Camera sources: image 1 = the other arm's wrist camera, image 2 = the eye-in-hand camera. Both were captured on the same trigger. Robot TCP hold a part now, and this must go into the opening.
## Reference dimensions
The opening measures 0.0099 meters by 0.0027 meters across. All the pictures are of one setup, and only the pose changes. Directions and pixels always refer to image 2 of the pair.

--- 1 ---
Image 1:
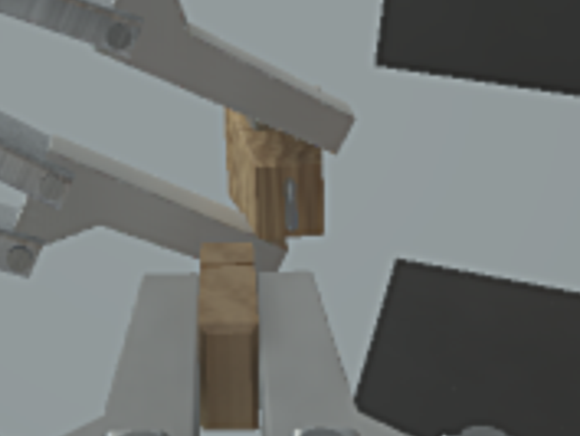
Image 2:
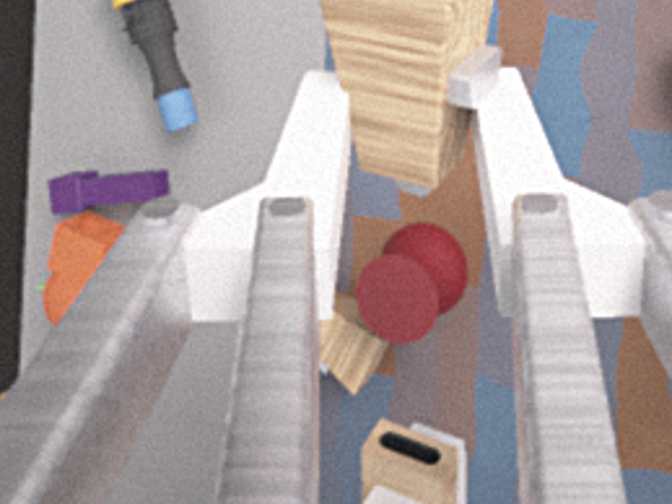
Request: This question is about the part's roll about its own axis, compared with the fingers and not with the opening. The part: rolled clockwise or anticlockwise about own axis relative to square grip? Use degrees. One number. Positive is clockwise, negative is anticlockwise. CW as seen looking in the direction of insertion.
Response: +28
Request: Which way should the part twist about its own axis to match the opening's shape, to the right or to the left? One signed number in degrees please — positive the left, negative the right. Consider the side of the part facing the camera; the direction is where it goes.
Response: -2
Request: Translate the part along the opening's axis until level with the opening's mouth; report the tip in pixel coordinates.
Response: (412, 391)

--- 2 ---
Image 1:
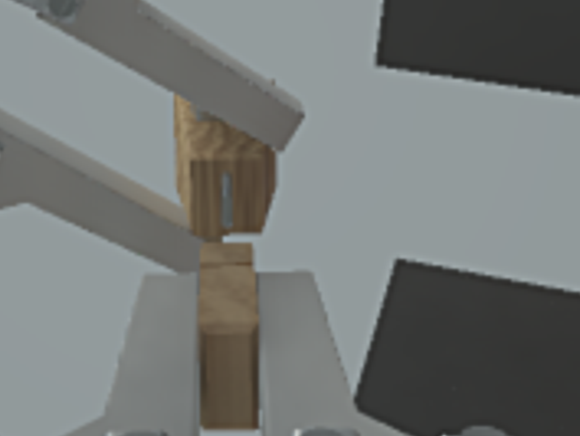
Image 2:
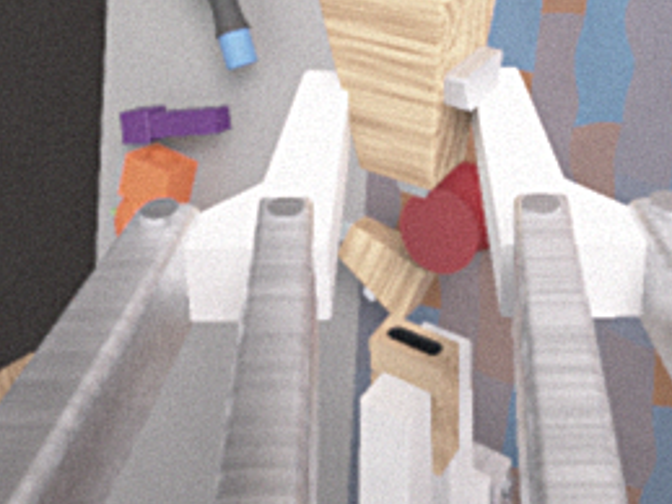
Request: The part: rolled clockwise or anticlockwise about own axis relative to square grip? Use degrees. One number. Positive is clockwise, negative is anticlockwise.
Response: +31
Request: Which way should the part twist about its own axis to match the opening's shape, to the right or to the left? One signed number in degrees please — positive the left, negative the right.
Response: 0
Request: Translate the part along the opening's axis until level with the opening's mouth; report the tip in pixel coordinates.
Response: (414, 339)

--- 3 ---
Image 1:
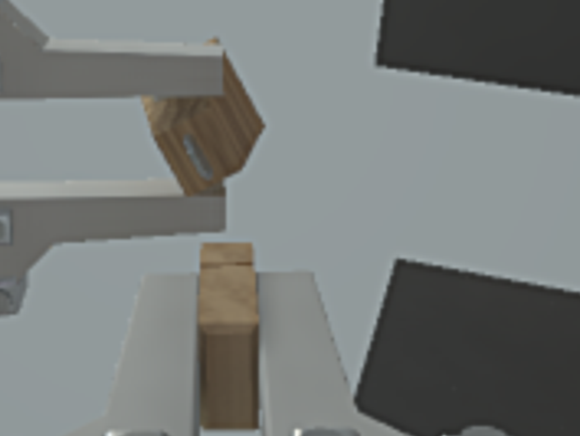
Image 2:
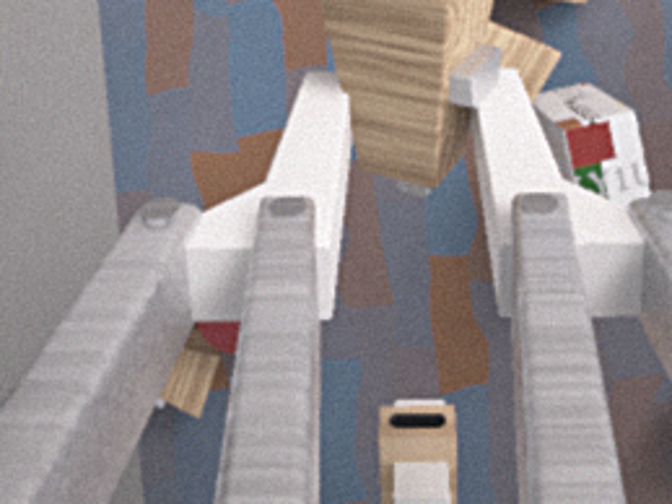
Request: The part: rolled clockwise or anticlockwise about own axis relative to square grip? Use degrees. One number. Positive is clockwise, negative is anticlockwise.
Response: +27
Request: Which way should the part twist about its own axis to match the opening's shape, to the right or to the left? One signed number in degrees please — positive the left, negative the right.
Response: -27
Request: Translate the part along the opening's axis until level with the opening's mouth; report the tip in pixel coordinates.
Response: (417, 442)

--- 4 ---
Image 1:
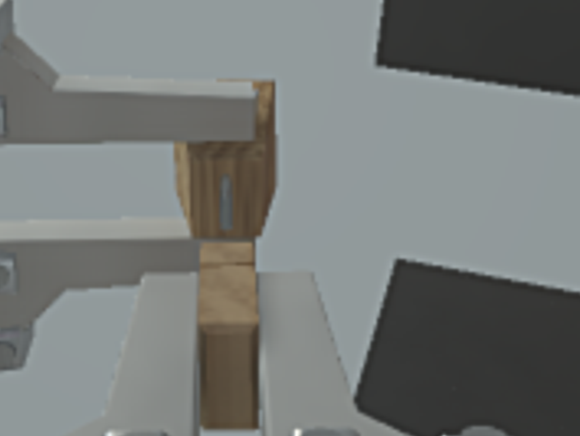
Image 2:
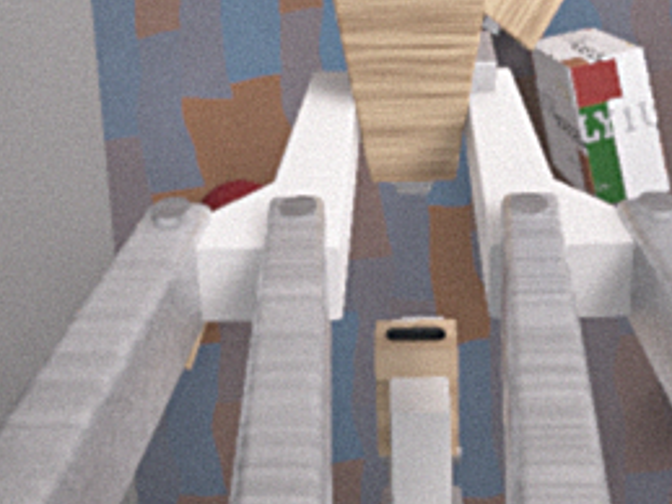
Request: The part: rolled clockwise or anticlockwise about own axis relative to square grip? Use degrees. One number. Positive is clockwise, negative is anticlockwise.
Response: 0
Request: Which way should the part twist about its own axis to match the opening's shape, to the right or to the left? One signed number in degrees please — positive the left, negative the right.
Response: 0
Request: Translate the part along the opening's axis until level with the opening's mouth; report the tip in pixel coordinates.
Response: (415, 334)
